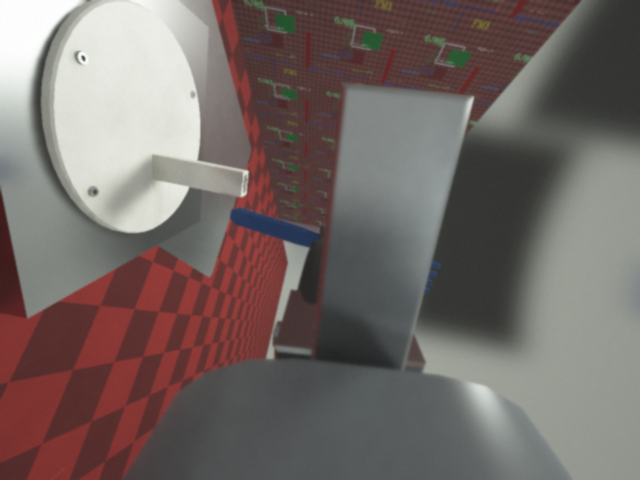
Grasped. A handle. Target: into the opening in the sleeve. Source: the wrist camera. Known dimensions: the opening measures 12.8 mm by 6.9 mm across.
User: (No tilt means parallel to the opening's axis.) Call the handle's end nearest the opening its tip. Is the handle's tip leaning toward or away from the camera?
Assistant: It's leaning away from the camera.
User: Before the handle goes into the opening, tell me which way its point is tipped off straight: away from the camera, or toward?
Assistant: Away
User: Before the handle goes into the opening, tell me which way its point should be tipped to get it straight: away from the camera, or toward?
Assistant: Toward
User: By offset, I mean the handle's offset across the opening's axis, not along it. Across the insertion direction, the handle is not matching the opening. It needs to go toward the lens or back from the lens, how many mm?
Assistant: Back from the lens, 20.3 mm.
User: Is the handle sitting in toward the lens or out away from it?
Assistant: in
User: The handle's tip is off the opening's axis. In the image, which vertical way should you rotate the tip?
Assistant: Down
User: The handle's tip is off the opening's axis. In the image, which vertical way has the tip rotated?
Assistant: Up
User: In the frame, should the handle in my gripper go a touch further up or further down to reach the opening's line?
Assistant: up
